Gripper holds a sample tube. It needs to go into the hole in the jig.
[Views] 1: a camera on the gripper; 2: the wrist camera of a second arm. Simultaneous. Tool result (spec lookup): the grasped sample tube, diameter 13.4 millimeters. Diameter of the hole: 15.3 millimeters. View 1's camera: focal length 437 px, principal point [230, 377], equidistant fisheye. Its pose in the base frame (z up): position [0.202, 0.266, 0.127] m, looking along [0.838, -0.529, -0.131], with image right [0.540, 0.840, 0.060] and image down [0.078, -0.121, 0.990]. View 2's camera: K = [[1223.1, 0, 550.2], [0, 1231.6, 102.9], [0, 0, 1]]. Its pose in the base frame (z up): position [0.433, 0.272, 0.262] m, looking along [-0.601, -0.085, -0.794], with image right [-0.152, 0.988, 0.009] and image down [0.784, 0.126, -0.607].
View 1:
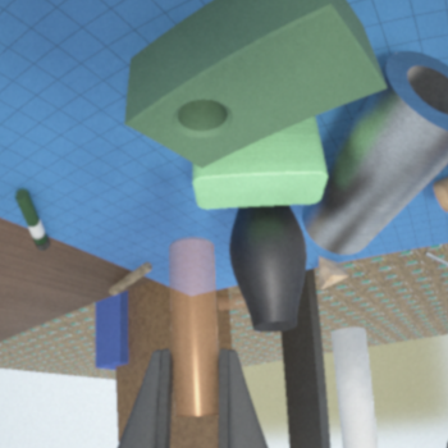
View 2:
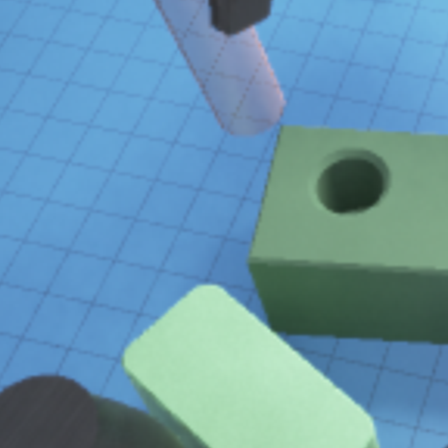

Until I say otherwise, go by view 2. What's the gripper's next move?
Swing the sample tube's rear end 5.1° right and 2.2° to the far side, pivoting on its tip. Move the sample tube 15.7 mm right and 2.7 mm to the far side. Then push it straight in.
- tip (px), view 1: [191, 244]
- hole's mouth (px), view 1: [202, 119]
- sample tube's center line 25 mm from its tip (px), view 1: [194, 325]
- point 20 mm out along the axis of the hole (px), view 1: [204, 170]
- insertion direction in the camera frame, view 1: [-0.06, -0.99, 0.13]
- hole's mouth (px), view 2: [349, 182]
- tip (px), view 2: [251, 110]
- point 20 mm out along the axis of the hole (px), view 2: [337, 128]
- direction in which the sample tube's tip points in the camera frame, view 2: [0.06, 0.55, 0.83]
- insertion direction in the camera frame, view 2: [-0.01, 0.61, 0.79]
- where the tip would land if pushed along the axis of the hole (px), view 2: [281, 210]
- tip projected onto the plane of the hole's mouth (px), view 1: [188, 149]
